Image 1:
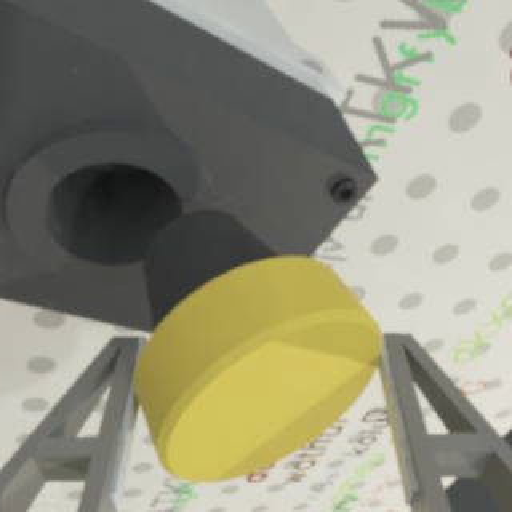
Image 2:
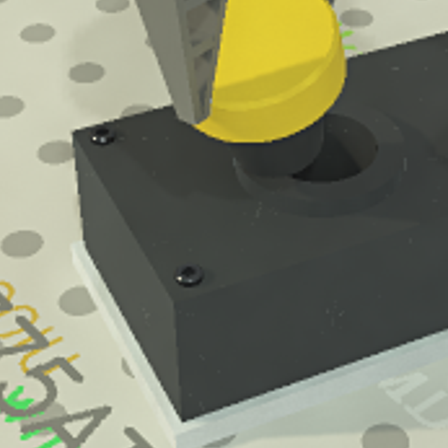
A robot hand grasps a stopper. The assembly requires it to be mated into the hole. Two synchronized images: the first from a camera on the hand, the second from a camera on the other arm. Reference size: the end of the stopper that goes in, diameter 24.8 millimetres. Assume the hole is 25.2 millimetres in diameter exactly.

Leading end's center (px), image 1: [195, 252]
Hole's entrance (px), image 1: [115, 217]
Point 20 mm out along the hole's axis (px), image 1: [111, 300]
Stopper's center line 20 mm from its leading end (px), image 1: [242, 337]
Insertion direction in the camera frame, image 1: [-0.17, -0.62, 0.77]
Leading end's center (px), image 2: [278, 141]
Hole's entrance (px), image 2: [320, 146]
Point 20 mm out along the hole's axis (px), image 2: [321, 71]
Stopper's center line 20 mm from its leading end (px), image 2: [261, 79]
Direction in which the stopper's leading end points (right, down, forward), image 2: [0.11, 0.62, 0.78]
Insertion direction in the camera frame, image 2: [-0.03, 0.80, 0.60]
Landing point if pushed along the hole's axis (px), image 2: [278, 177]
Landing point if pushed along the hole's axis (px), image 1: [191, 217]

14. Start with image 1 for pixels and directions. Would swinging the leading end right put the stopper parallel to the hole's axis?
Yes

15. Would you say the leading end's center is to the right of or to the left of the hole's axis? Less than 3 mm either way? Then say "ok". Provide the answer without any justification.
Right

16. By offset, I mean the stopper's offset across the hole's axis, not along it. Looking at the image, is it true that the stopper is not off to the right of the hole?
No
